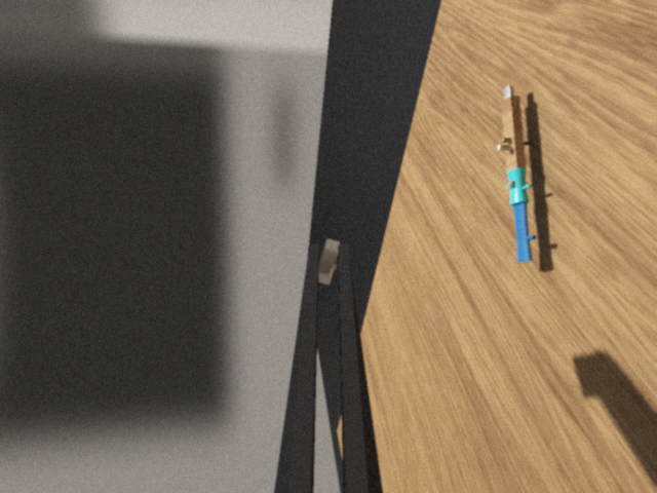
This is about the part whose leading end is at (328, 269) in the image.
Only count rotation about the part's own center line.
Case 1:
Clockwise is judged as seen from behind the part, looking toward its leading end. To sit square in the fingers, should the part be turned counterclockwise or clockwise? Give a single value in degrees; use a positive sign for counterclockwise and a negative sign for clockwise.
16

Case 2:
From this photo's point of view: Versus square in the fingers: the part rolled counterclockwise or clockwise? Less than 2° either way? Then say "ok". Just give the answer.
Clockwise

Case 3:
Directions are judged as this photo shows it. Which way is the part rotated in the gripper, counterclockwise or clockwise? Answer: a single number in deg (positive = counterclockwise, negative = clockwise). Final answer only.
-16

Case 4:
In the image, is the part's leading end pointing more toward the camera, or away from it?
Away

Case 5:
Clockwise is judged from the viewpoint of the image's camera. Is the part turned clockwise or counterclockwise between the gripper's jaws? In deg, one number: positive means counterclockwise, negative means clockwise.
-16
